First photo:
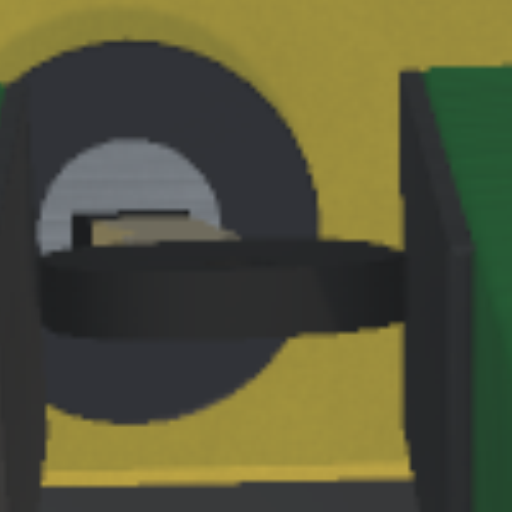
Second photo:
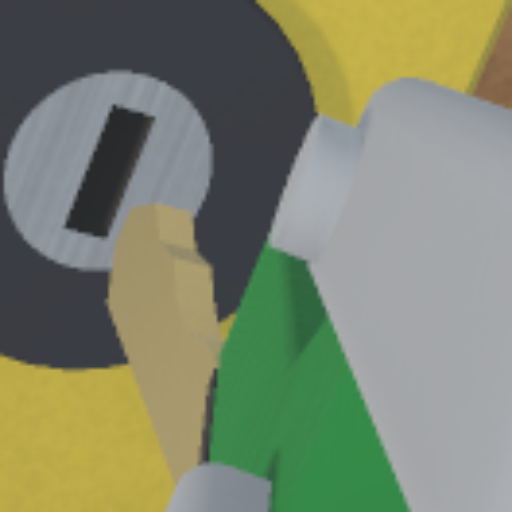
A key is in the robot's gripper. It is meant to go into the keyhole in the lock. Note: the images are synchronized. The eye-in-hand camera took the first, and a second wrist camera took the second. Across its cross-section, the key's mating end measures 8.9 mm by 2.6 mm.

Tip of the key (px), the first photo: (135, 235)
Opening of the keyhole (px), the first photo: (130, 231)
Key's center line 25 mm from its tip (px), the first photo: (181, 262)
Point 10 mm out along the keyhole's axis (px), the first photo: (127, 241)
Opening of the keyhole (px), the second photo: (109, 172)
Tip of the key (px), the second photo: (141, 229)
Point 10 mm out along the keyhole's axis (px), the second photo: (147, 231)
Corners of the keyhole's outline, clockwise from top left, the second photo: (112, 104), (155, 116), (106, 239), (63, 228)
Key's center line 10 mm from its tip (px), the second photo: (176, 312)
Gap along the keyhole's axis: 8 mm
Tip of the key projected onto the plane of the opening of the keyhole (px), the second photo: (110, 181)
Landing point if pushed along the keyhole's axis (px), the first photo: (137, 227)
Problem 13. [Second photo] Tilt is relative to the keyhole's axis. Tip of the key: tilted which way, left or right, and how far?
3° to the right
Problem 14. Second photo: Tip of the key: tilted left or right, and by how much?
Right by 3°
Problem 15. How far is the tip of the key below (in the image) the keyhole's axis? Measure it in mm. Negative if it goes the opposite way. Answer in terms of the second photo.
1
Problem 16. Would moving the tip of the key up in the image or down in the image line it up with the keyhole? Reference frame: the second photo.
Up
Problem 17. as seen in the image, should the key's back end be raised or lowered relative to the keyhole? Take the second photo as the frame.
it should be raised.
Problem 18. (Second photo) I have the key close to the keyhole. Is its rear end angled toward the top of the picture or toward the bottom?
Bottom
